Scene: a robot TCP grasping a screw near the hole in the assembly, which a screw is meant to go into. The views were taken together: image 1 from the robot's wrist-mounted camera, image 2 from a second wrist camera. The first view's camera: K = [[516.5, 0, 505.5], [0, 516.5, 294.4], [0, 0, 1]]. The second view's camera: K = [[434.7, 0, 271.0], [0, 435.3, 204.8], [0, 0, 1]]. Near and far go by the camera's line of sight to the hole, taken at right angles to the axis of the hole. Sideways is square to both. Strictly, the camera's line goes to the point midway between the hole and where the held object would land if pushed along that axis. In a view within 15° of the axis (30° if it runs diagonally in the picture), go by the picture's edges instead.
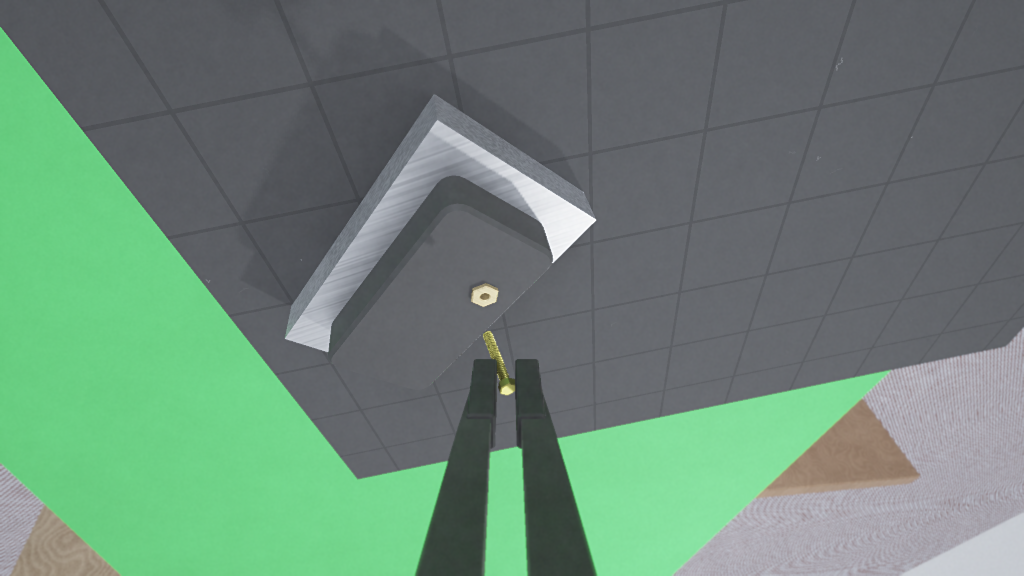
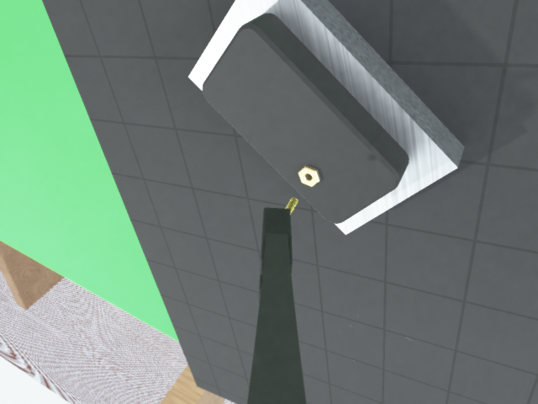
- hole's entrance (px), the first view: [484, 297]
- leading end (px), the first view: [487, 334]
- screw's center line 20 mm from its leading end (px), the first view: [507, 385]
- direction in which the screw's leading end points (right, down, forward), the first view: [-0.31, -0.67, 0.67]
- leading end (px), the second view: [294, 199]
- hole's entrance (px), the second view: [308, 177]
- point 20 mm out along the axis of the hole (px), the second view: [287, 204]
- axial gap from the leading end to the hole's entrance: 18.1 mm
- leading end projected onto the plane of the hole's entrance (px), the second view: [313, 175]
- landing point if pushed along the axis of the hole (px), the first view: [480, 293]
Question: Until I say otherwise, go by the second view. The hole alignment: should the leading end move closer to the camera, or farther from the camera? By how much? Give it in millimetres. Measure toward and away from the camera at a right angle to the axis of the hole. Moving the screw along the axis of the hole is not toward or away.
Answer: farther, 2.2 mm
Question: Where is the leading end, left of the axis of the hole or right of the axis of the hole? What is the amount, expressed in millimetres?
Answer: right, 1.2 mm
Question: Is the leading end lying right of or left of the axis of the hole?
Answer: right
